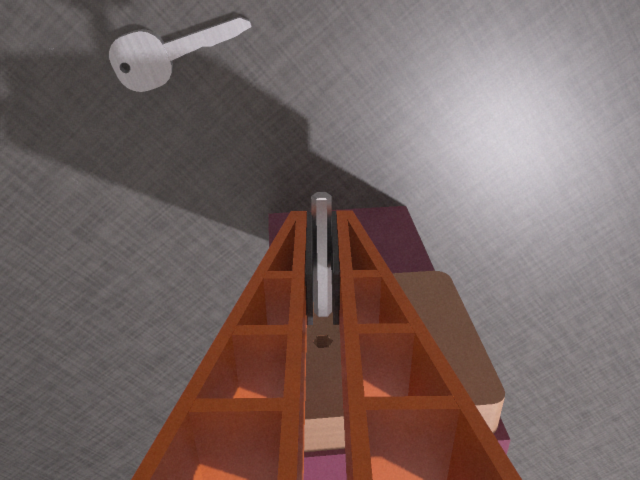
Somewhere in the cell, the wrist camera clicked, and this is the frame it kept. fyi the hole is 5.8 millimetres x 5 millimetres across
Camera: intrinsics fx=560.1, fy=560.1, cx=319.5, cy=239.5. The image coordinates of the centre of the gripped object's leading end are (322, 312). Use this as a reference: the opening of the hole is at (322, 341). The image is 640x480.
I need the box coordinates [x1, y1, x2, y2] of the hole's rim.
[313, 335, 332, 347]

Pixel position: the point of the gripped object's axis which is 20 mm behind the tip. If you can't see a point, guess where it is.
(322, 250)

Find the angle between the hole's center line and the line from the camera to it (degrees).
47

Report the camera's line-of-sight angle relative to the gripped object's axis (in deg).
55

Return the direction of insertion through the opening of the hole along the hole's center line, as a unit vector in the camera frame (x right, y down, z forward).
[0.01, 0.84, 0.55]

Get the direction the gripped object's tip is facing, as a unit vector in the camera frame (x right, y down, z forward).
[0.01, 0.88, 0.47]

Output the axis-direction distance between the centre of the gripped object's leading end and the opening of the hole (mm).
12.1

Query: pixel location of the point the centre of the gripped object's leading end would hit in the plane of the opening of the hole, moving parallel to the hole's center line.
(323, 344)

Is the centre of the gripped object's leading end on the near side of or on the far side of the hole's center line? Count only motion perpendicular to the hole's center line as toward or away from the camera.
Near side

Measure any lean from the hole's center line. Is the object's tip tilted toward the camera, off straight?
Yes.

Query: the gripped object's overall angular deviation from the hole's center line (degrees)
5
